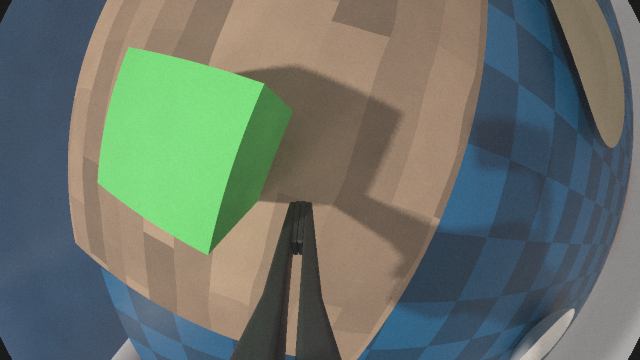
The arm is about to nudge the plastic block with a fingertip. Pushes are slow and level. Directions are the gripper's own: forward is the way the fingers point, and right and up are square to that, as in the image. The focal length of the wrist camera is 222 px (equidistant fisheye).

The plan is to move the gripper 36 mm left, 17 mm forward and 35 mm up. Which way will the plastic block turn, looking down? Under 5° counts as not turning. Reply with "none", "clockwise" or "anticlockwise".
anticlockwise

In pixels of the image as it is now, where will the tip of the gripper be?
(221, 121)
